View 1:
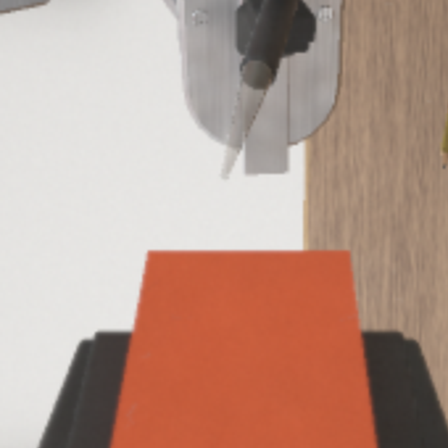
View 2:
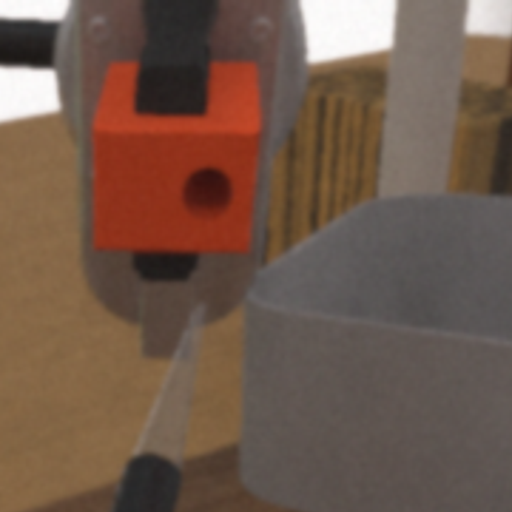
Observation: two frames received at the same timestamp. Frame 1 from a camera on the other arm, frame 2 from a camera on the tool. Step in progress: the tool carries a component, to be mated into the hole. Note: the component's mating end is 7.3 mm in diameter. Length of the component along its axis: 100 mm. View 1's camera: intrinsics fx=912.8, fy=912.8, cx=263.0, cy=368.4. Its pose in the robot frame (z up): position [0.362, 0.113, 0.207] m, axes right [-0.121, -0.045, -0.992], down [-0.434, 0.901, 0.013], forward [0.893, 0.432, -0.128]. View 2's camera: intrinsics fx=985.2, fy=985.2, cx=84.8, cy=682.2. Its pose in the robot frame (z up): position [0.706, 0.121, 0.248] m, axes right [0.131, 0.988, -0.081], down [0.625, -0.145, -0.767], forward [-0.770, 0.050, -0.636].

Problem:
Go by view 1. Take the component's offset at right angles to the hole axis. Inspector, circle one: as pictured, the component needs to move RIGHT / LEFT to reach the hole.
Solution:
Right
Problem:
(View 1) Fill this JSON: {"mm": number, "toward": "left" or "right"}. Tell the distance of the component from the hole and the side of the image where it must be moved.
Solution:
{"mm": 6.1, "toward": "right"}
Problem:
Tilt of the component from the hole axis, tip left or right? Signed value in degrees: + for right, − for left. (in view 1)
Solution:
-9
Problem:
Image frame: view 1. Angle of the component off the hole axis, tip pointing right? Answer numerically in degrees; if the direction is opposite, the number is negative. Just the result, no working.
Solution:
-9
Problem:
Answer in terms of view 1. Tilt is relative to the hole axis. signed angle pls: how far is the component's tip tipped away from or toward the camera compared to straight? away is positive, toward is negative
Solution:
+9°
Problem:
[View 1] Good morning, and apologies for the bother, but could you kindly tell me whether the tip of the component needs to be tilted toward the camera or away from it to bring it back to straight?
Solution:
Toward
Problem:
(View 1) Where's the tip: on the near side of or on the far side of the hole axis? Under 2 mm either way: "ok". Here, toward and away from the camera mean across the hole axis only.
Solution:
ok
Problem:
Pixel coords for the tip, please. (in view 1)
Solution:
(224, 176)
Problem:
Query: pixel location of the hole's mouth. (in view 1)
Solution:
(250, 391)
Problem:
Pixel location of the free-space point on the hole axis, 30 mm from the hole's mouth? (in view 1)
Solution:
(252, 277)
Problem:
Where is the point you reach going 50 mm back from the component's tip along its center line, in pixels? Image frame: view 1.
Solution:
(264, 52)
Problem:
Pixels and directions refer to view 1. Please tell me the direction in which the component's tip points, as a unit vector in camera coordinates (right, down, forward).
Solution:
[-0.16, 0.73, -0.66]
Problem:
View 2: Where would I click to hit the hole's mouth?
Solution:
(207, 194)
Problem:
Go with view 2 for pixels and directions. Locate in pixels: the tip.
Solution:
(201, 306)
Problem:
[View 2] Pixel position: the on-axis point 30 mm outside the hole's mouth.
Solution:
(205, 252)
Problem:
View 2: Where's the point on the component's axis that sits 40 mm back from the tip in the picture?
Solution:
(153, 473)
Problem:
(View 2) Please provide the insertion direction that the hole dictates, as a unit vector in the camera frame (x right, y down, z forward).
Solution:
[0.10, -0.72, 0.69]
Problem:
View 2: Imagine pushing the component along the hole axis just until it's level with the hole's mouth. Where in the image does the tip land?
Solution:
(207, 163)
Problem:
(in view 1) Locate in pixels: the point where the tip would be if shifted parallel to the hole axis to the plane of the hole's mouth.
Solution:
(209, 389)
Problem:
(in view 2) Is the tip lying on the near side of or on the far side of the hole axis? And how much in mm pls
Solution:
near side, 6.1 mm
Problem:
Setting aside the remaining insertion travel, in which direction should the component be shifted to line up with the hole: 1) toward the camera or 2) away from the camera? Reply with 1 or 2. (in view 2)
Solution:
2
